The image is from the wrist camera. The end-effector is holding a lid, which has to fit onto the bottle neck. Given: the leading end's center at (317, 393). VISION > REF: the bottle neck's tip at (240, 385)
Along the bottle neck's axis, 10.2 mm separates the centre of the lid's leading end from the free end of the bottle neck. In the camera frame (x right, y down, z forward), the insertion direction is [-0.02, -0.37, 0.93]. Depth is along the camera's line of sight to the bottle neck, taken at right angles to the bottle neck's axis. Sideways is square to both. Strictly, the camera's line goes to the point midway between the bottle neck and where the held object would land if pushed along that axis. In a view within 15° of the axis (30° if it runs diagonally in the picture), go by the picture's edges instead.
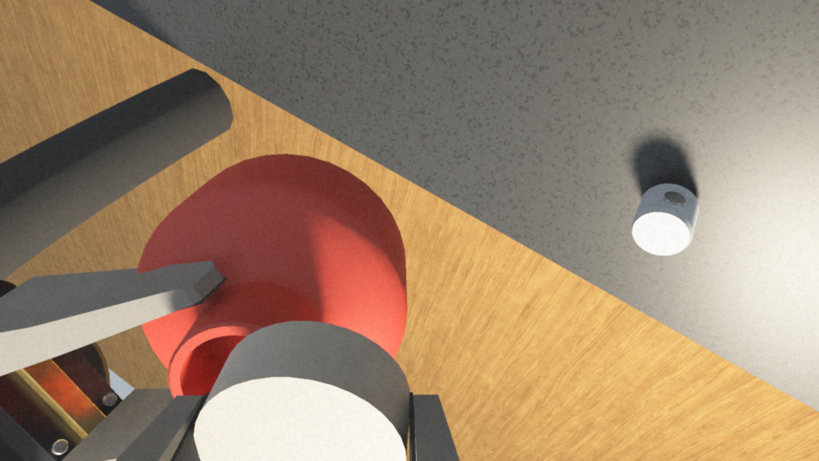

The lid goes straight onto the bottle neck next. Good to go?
Not yet. Tilt the lid's tail end 9° closer to the camera, pivoting on its leading end. Shift the lid 16 mm left and 12 mm farther from the camera. Then push it straight on.
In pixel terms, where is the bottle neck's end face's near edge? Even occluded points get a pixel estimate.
(256, 329)
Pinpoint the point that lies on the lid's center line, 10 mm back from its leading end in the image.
(305, 434)
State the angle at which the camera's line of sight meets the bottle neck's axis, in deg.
41°
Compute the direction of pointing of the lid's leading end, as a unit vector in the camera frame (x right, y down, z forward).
[0.06, -0.50, 0.87]
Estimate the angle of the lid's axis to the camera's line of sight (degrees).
49°
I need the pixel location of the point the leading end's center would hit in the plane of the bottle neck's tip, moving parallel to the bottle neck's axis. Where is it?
(323, 362)
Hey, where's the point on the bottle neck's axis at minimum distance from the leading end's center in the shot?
(225, 418)
